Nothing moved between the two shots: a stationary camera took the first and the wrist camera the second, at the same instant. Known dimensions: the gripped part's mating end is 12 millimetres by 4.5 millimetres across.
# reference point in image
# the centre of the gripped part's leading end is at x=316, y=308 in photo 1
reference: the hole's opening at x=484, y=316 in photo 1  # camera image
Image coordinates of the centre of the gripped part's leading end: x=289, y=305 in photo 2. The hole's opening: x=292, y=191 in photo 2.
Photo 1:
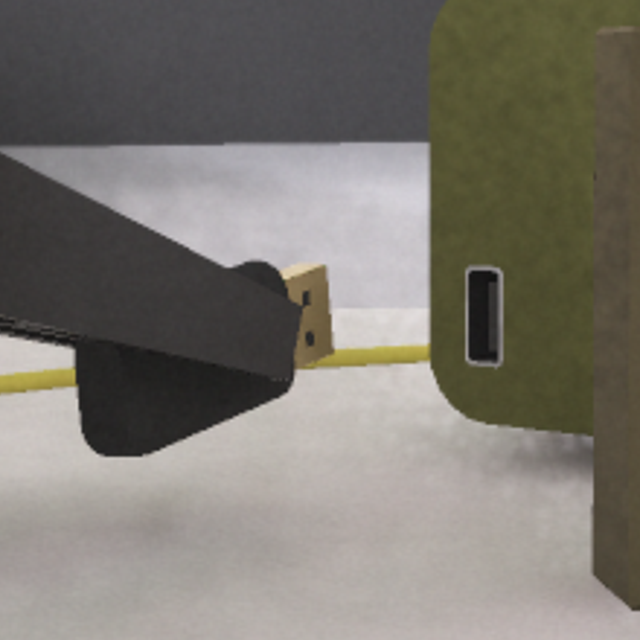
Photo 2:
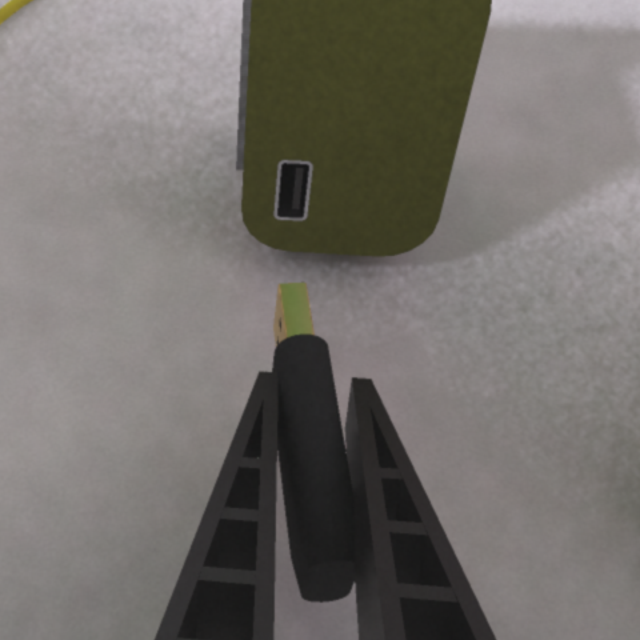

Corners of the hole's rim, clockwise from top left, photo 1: x=468, y=269, x=499, y=271, x=499, y=363, x=468, y=360
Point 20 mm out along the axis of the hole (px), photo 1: x=392, y=326
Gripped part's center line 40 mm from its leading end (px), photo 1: x=137, y=379
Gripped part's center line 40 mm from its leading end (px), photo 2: x=321, y=531
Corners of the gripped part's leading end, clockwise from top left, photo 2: x=277, y=282, x=306, y=281, x=299, y=326, x=272, y=328
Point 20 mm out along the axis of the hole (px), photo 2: x=290, y=260
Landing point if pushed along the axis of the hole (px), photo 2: x=293, y=176
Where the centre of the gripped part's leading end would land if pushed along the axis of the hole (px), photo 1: x=483, y=291
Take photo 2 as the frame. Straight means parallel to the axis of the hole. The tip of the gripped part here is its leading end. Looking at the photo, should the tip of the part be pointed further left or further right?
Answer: It should be pointed further right.
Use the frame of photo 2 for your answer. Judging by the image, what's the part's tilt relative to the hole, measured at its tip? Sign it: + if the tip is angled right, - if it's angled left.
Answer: -8.0°
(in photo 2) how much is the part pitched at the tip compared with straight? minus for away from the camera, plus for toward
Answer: +8.4°
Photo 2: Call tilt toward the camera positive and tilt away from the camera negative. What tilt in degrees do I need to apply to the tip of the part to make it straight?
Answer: -8.4°
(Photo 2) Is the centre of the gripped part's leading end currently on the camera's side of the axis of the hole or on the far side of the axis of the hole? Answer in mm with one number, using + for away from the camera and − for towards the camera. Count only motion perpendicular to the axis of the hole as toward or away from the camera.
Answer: -3.5
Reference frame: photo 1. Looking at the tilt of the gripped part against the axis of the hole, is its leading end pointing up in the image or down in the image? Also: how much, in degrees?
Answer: Up, 9.0°
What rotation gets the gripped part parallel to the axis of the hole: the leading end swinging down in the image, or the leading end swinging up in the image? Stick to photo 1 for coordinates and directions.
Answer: Down
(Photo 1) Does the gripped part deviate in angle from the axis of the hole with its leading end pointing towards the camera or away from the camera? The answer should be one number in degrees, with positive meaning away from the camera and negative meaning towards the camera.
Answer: 7.3
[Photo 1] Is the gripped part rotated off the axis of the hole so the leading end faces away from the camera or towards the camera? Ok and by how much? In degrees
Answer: Away, 7.3°
